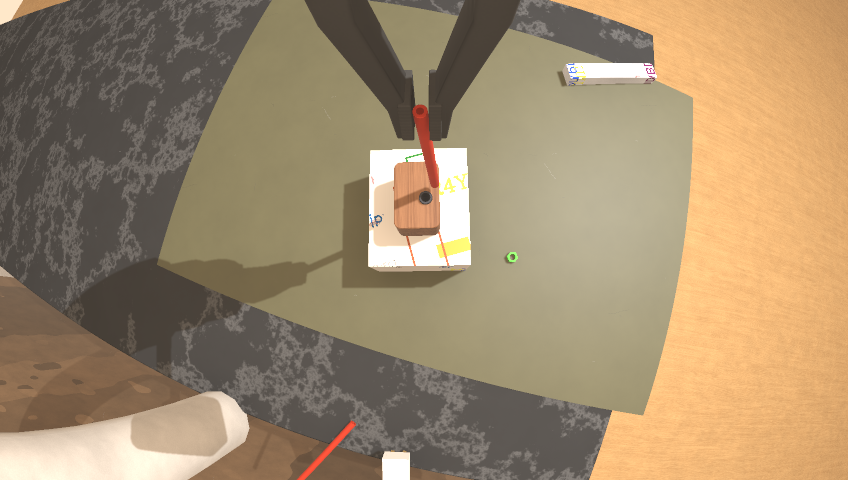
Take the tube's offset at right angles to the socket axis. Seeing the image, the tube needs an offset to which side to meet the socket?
The left

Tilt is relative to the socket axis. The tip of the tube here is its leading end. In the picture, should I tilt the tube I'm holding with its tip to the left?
Yes

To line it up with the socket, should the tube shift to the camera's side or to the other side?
the camera's side

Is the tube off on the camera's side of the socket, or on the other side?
the other side

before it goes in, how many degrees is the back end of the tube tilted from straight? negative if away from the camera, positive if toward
+2°

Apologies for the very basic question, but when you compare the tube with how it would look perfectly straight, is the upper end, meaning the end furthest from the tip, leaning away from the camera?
No

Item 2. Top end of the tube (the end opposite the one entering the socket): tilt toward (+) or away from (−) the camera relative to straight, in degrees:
2°
